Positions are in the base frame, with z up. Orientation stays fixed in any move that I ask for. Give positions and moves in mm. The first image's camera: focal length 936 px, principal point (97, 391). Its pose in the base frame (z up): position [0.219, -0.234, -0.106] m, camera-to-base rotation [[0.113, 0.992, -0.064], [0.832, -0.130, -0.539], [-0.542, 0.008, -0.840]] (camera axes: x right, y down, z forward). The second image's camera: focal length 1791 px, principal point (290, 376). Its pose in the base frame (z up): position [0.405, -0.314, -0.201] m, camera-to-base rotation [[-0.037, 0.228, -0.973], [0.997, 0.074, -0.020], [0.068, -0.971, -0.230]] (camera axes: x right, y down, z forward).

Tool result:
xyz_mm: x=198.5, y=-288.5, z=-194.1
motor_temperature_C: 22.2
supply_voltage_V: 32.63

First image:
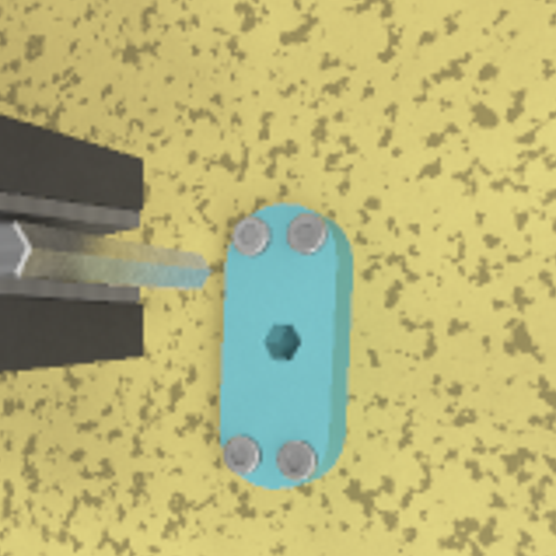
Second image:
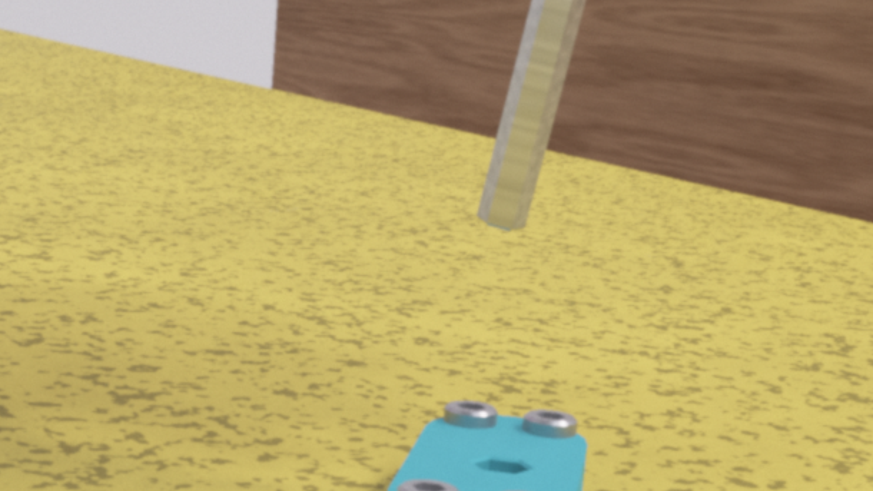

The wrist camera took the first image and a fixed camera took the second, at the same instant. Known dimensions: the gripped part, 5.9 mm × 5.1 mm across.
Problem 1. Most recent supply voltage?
32.63 V
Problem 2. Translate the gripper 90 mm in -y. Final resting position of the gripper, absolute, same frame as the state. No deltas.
x=198.5, y=-378.5, z=-194.1
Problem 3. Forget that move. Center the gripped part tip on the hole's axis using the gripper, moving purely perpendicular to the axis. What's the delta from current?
x=9.8, y=1.9, z=0.0
